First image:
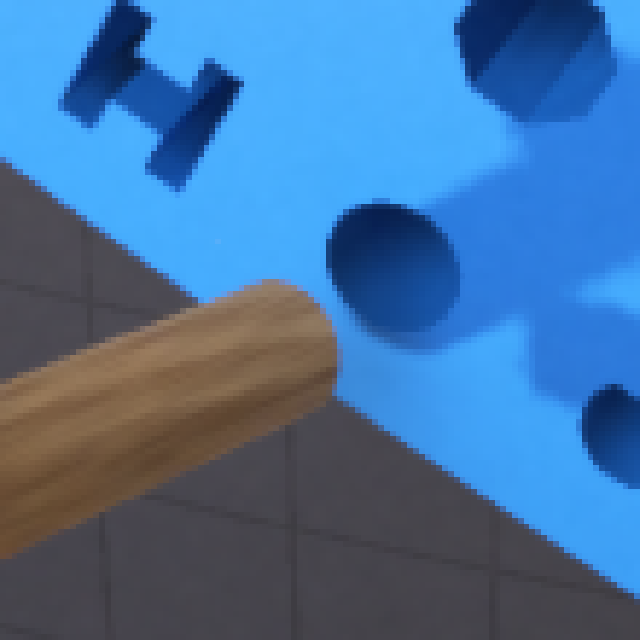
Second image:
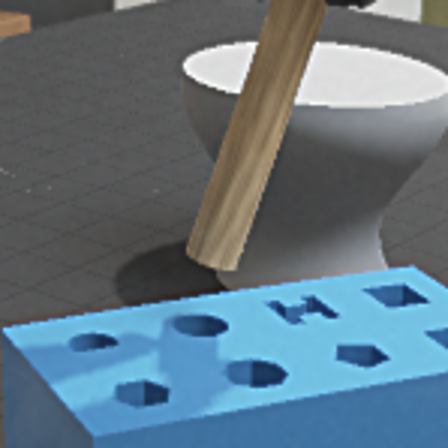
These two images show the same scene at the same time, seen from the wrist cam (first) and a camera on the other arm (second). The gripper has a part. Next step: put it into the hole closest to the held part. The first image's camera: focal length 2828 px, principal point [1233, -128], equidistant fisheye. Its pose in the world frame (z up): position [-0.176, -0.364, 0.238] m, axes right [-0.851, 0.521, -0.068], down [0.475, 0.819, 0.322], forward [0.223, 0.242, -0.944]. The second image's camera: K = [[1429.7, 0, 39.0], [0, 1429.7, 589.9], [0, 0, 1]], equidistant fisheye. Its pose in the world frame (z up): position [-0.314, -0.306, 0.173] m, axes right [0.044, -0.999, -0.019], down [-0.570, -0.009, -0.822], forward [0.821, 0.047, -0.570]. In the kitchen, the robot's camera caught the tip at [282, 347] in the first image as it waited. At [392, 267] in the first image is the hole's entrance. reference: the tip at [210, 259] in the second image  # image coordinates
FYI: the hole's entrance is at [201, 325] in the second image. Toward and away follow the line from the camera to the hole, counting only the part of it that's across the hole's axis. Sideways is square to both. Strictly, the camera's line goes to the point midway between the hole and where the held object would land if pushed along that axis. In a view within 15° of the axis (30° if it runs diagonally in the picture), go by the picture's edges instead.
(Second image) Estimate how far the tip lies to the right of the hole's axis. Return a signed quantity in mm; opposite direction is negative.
1

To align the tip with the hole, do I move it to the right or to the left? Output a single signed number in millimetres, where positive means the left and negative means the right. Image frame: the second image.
1

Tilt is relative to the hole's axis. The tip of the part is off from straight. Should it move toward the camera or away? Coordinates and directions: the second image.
away

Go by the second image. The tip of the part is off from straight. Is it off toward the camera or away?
toward

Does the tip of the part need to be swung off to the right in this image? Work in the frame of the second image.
Yes.

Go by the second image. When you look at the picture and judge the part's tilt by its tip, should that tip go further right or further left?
The tip should go further right.

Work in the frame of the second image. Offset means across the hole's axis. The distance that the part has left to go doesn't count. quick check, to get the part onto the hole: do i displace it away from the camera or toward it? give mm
toward the camera, 4 mm

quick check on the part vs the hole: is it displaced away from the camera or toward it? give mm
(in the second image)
away from the camera, 4 mm
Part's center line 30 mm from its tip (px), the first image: [16, 463]
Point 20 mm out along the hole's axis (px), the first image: [296, 398]
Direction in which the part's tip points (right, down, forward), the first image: [0.27, -0.10, 0.96]
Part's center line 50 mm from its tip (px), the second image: [297, 11]
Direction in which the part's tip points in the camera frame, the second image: [-0.27, 0.82, 0.50]
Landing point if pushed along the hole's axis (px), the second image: [208, 317]
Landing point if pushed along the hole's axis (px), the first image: [340, 272]

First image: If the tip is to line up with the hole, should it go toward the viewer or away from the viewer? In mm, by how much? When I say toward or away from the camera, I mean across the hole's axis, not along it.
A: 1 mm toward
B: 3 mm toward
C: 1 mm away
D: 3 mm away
B

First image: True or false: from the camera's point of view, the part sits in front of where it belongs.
False
